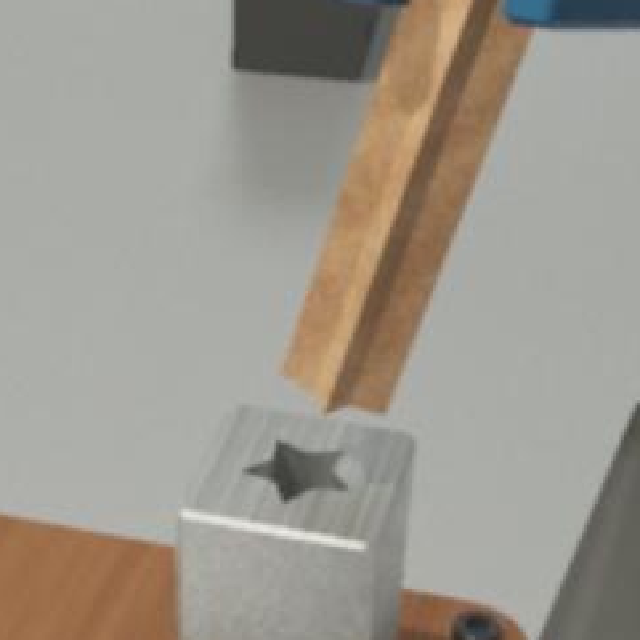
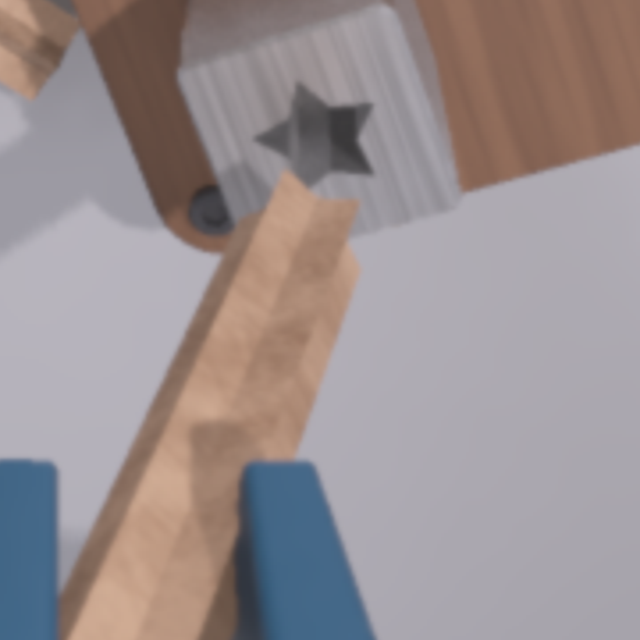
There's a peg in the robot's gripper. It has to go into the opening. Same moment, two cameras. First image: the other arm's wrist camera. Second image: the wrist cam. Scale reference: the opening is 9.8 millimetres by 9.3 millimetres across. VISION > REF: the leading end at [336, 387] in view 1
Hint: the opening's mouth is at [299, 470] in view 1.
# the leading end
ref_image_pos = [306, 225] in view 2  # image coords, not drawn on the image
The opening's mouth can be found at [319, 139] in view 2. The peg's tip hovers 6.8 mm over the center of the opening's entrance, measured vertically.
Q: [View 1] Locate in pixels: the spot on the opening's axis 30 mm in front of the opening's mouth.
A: [316, 140]
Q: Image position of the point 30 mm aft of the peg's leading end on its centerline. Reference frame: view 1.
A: [452, 65]
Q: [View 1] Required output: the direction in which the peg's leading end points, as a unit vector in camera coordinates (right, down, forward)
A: [-0.25, 0.72, 0.64]
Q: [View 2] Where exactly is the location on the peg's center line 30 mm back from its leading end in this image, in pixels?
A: [195, 495]
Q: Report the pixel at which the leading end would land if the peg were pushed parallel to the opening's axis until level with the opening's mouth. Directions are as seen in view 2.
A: [306, 183]
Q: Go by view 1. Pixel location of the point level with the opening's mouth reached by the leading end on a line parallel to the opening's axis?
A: [332, 454]
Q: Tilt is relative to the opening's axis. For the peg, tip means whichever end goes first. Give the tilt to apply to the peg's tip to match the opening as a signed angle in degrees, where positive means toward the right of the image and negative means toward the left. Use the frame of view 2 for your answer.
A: -13.1°
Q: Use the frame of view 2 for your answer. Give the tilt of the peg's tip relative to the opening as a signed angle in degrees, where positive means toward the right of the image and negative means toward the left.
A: +13.1°
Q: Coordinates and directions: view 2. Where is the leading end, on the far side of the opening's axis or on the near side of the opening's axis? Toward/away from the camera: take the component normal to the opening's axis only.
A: Far side
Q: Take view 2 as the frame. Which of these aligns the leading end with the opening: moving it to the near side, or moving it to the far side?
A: Near side
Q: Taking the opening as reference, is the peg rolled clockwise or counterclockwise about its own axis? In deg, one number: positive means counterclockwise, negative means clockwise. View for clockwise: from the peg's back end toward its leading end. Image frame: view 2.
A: -0.9
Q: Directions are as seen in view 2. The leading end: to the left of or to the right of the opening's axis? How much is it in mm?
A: Left, 1.1 mm
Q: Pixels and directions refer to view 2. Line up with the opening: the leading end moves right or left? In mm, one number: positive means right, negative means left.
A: 1.1
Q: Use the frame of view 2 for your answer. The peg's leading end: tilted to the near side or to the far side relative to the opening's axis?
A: Near side
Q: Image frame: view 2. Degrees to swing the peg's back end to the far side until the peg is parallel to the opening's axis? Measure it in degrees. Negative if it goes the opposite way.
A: -4.1
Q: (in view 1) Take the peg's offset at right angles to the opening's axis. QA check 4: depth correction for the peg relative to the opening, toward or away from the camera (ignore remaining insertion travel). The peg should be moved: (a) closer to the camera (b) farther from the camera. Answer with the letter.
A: a
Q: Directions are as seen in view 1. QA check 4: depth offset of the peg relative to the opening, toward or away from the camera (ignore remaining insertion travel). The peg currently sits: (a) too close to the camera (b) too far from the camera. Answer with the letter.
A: b
